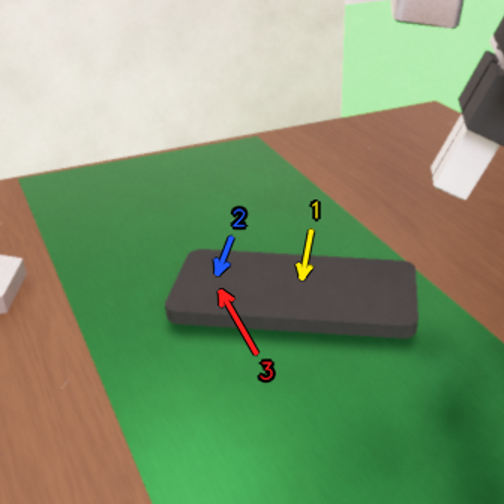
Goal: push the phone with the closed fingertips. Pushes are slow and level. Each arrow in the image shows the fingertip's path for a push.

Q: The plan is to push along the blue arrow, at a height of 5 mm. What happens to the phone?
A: It slides, and turns counterclockwise by about 20° (seen from above).
